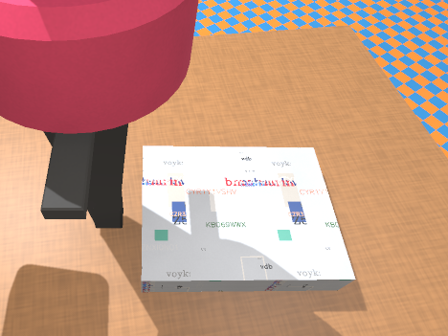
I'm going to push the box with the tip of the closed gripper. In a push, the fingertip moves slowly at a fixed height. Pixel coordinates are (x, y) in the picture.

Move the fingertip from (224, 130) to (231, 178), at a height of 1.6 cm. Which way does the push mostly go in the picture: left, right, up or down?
down

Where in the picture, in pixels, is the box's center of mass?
(234, 214)

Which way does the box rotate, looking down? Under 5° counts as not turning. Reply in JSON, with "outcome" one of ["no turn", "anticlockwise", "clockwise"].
{"outcome": "no turn"}
